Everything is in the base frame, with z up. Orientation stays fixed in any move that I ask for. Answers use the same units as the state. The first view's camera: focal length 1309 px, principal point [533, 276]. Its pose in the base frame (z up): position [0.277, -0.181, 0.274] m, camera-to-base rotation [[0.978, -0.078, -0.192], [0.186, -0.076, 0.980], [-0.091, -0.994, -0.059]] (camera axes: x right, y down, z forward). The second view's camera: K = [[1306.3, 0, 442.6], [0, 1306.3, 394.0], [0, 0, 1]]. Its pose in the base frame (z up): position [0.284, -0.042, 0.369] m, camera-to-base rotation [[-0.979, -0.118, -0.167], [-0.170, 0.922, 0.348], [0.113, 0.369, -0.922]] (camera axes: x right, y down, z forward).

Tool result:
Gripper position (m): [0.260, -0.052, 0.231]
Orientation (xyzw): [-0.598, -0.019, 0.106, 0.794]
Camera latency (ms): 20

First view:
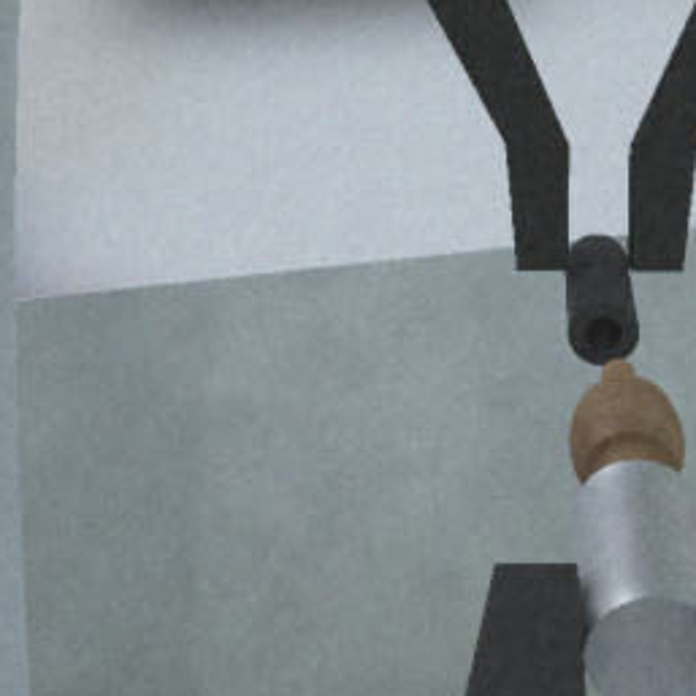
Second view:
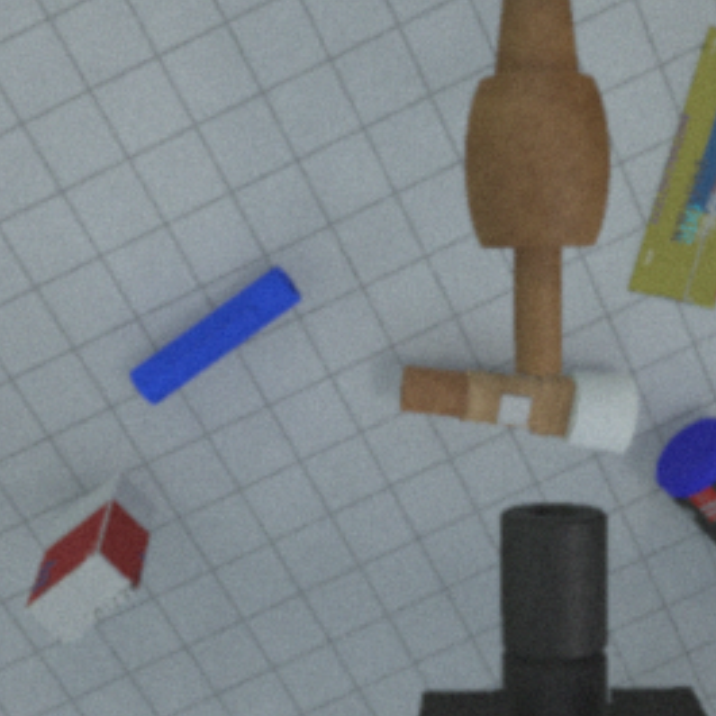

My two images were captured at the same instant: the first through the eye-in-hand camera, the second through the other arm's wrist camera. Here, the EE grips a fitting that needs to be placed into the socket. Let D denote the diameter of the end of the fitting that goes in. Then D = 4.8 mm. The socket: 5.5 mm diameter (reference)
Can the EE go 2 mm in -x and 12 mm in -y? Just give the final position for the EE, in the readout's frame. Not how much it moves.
[0.258, -0.064, 0.231]
